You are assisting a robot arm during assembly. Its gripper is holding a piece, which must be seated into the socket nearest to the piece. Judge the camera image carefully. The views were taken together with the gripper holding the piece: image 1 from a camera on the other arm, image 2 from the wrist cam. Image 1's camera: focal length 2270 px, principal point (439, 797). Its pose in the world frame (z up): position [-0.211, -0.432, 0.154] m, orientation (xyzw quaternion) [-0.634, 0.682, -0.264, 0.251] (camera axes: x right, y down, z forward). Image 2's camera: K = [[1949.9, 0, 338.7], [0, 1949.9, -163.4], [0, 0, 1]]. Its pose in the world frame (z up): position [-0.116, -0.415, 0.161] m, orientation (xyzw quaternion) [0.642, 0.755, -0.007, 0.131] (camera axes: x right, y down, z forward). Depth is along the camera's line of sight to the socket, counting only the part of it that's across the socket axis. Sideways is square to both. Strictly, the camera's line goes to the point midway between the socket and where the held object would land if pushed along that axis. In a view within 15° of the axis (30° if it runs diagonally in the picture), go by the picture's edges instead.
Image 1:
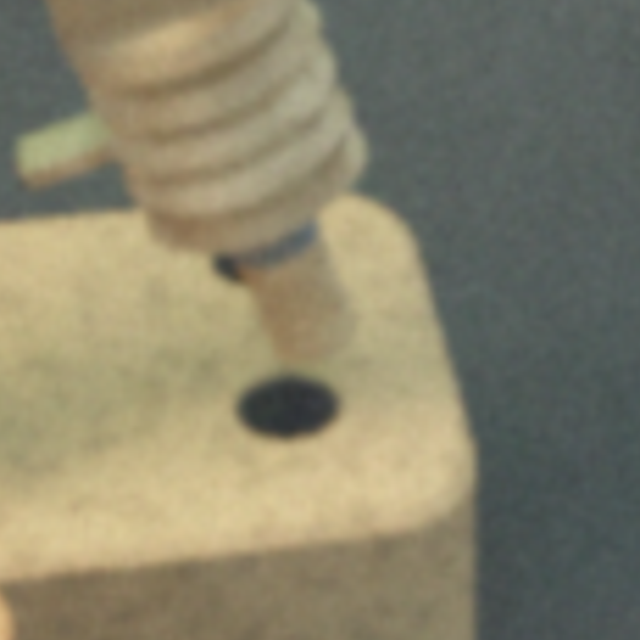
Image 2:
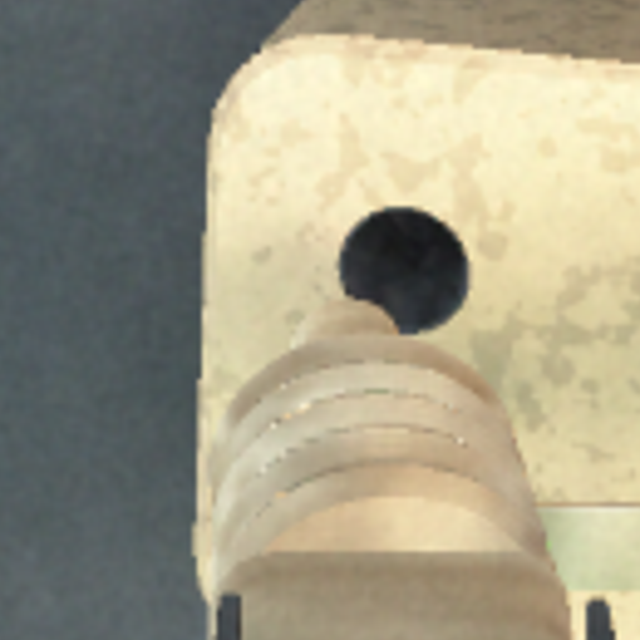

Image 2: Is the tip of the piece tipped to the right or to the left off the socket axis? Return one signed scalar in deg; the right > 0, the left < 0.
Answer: -15
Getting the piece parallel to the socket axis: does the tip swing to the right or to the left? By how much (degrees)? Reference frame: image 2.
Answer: Right, 15 degrees
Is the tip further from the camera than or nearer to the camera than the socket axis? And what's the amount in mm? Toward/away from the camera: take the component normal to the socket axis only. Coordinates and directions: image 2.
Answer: Further, 5.2 mm
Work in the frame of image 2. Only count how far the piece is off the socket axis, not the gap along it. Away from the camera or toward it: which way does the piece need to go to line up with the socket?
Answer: toward
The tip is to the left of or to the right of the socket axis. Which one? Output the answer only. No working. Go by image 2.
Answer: Left
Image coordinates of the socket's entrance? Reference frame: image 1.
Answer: (288, 407)
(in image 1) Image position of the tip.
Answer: (316, 338)
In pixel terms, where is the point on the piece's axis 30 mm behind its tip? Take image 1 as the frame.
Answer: (181, 4)
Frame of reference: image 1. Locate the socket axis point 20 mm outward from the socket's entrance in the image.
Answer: (272, 187)
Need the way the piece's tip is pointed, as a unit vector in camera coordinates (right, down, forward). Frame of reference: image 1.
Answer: [0.28, 0.64, 0.72]
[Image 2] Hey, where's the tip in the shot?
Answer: (346, 347)
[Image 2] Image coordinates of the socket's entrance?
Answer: (403, 270)
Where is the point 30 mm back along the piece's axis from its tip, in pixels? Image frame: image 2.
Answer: (387, 624)
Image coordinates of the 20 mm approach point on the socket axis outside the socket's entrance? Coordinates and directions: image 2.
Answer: (341, 405)
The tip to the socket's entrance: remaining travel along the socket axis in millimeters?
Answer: 3.2 mm
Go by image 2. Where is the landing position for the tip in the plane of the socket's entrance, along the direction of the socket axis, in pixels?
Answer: (356, 328)
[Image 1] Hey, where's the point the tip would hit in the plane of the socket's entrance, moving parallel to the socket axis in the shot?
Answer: (318, 370)
